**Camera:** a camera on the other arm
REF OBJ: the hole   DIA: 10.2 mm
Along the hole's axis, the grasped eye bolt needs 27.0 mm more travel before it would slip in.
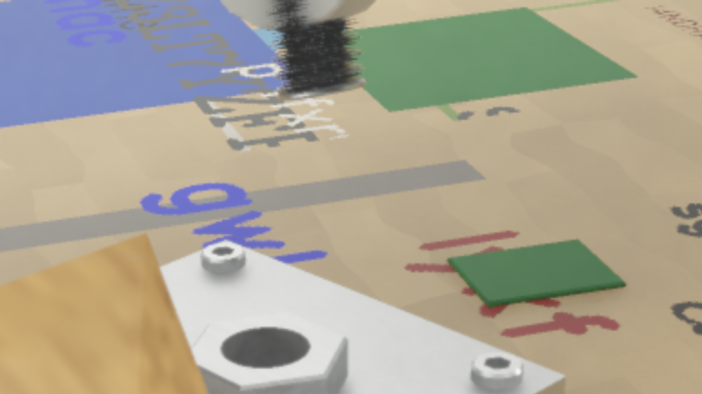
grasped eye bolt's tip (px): (321, 93)
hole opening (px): (265, 347)
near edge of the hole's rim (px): (265, 368)
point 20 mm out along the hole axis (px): (260, 179)
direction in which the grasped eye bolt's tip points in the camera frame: [0.17, 0.94, 0.31]
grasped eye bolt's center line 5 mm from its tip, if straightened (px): (321, 46)
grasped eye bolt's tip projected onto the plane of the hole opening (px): (323, 320)

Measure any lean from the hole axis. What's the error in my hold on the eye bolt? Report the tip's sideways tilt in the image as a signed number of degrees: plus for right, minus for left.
8°

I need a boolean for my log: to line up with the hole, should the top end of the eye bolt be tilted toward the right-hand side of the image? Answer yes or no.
yes

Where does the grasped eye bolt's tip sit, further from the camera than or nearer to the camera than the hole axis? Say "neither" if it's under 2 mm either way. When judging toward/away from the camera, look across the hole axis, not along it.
further

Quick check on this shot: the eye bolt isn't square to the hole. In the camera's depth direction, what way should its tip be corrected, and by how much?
Away from the camera, 15°
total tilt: 16 degrees
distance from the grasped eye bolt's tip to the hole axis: 9.2 mm
